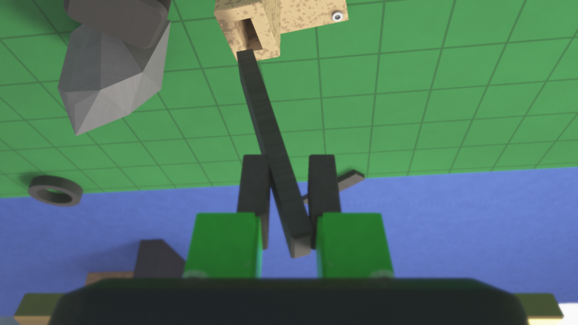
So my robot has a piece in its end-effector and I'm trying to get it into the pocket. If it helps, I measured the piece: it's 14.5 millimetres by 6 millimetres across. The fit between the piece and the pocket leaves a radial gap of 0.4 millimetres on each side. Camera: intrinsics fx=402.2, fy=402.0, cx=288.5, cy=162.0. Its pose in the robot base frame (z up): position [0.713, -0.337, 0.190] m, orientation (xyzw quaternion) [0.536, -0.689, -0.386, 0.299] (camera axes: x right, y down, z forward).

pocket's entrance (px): [248, 35]
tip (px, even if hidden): [245, 64]
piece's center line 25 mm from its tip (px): [260, 112]
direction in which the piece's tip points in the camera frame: [-0.26, -0.79, 0.56]
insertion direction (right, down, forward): [0.00, -0.85, 0.52]
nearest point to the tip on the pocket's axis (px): [247, 54]
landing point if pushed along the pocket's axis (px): [247, 46]
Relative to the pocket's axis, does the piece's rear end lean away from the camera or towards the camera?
towards
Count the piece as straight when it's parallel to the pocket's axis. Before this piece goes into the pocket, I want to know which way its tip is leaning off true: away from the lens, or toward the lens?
Away from the lens
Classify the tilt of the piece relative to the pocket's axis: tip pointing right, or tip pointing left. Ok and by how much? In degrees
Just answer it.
14.5° left
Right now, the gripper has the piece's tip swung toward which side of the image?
Left
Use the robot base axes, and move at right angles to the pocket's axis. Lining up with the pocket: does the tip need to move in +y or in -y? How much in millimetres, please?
2 mm -y
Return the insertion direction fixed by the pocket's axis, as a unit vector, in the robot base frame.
[0.00, 0.00, -1.00]
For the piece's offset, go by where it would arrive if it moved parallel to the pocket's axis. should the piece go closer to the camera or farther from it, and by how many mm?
closer to the camera, 5 mm
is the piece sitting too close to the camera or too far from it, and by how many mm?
too far from the camera, 5 mm
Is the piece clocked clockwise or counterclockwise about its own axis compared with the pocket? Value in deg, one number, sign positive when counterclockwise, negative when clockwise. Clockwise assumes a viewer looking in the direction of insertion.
-14.3
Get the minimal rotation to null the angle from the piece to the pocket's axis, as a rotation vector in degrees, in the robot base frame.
[-16, 0, 0]
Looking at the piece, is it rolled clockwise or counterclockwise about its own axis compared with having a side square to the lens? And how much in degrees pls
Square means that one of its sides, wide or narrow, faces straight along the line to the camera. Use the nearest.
7.8° clockwise
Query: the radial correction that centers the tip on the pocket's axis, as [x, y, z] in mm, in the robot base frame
[4.6, -2.1, 0.0]
